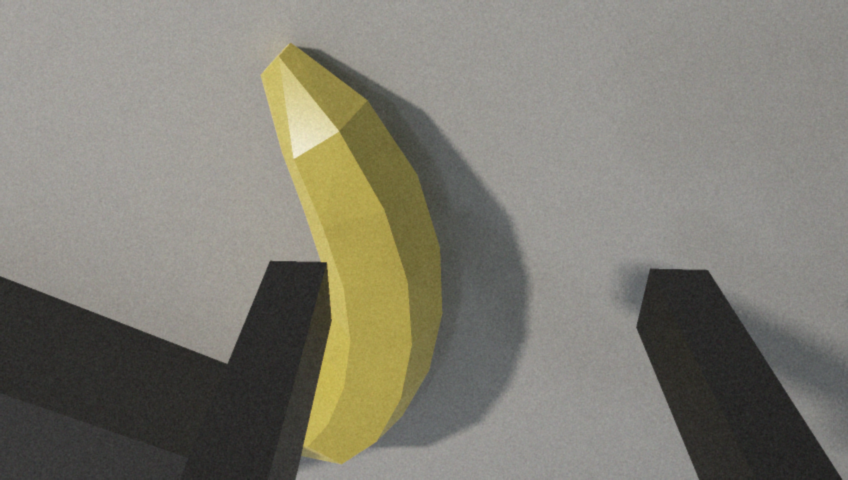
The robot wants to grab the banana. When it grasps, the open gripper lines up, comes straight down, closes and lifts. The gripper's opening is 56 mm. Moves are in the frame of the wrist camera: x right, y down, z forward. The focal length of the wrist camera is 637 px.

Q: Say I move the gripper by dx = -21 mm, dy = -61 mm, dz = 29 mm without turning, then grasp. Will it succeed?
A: No

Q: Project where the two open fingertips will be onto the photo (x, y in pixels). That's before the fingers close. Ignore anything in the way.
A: [255, 10] and [502, 14]

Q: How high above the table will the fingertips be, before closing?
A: 9 mm
